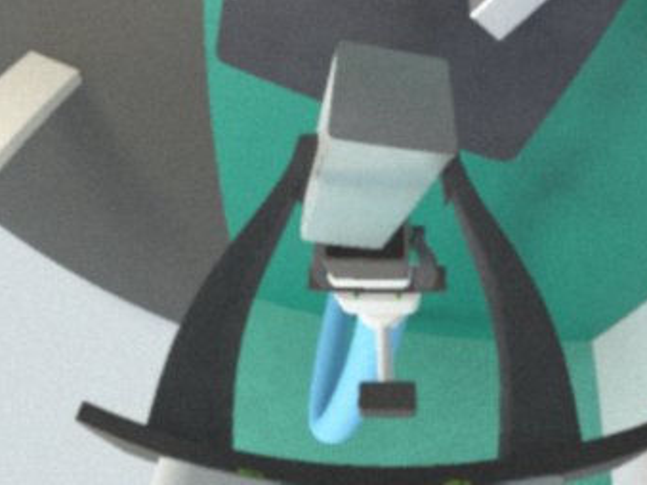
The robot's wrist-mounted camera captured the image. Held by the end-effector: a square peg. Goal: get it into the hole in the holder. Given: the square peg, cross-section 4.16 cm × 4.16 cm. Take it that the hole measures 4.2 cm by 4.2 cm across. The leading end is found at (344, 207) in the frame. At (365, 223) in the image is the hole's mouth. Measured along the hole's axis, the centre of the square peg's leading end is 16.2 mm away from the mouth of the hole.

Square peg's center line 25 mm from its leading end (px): (353, 188)
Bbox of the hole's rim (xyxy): [324, 189, 404, 259]
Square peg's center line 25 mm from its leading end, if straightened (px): (338, 186)
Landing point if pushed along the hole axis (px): (347, 219)

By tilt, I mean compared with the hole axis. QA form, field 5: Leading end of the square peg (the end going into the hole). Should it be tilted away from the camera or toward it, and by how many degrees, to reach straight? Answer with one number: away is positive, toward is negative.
-5°

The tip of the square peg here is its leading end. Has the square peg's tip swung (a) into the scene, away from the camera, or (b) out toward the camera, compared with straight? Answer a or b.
a

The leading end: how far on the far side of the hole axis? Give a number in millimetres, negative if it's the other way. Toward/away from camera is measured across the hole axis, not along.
4.7

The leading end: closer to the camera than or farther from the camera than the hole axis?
Farther

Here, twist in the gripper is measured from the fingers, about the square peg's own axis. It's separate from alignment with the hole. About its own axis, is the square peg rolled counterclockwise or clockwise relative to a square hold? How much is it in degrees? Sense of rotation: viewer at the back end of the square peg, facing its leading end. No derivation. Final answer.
0°

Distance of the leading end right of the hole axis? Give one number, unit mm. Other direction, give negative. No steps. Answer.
-9.2

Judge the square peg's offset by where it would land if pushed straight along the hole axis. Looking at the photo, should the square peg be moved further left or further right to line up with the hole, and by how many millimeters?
Further right, 9.2 mm
